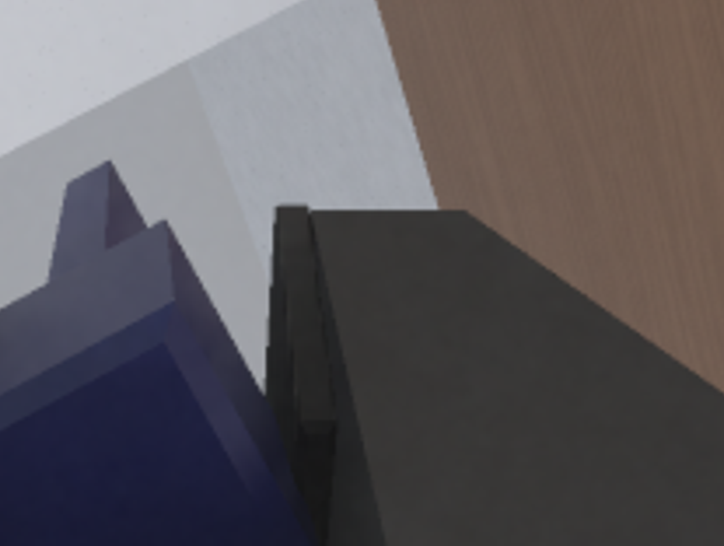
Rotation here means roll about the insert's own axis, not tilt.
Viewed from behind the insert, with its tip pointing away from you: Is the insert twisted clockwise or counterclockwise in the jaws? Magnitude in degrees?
Counterclockwise, 29°
